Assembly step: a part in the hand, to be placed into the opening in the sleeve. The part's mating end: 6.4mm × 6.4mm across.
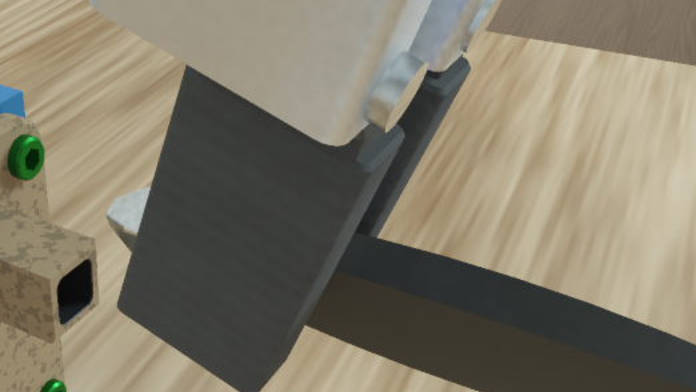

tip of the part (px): [113, 212]
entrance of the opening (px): [75, 292]
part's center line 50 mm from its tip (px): [544, 354]
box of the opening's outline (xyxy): [56, 256, 93, 328]
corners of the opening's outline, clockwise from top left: [56, 282], [90, 256], [93, 301], [60, 328]
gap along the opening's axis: 0.0069 m
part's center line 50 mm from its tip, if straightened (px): [542, 358]
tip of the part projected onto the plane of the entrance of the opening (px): [67, 196]
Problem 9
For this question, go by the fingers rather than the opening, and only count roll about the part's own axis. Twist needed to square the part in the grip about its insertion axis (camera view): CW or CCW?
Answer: CW
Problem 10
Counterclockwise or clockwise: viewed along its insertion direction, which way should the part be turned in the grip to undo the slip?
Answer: It should be turned clockwise in the grip.
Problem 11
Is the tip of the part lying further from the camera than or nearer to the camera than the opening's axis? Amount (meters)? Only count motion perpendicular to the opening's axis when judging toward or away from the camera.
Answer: nearer, 0.0094 m
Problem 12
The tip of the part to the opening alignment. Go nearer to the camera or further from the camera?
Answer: further
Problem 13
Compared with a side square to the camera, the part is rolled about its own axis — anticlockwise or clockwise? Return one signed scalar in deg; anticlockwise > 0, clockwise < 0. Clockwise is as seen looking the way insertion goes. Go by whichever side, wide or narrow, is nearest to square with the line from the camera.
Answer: -28
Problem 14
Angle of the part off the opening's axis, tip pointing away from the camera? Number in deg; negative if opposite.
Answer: -5
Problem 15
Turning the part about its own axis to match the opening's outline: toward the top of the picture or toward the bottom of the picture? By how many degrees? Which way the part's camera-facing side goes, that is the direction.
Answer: up, 26°
